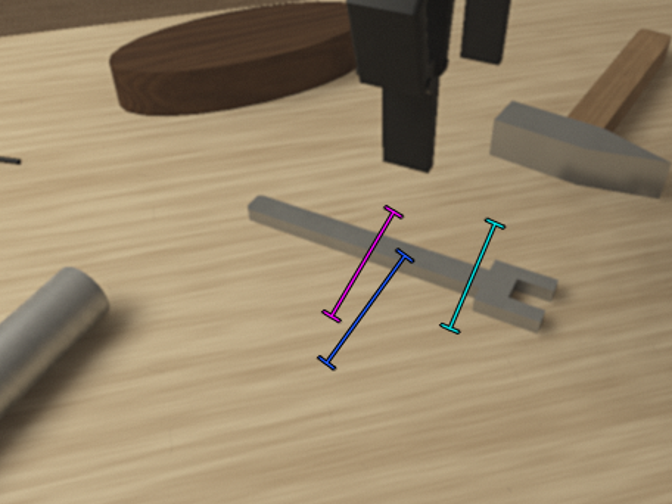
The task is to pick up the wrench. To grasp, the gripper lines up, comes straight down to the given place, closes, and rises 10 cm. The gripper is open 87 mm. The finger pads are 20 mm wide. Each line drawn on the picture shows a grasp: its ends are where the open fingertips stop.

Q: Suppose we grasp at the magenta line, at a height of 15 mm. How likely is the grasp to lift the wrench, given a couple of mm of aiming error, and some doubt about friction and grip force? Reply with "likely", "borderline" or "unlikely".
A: unlikely
